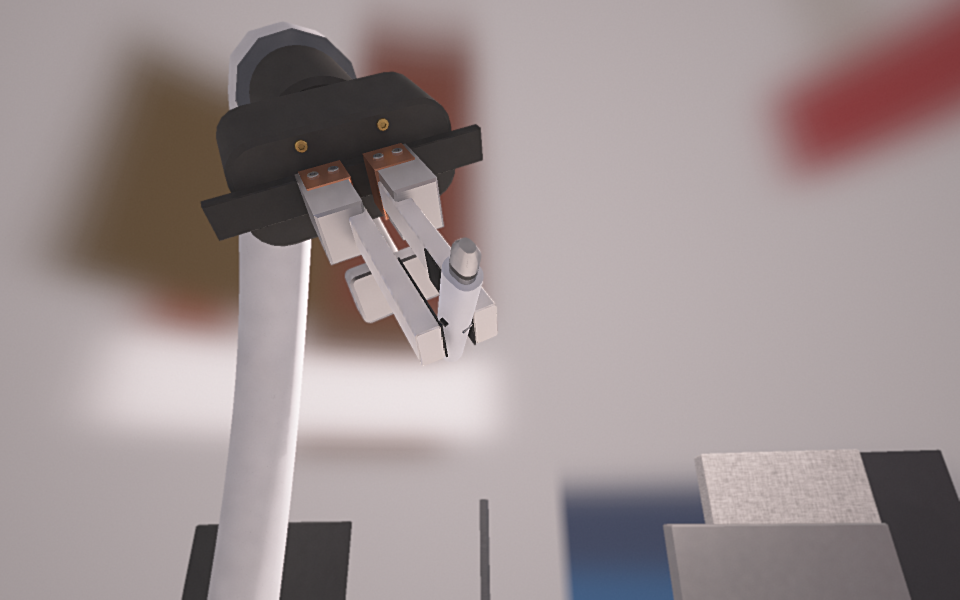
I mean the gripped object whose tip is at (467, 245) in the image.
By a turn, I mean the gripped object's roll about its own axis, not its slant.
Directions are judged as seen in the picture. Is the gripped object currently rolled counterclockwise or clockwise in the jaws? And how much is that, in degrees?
counterclockwise, 20°
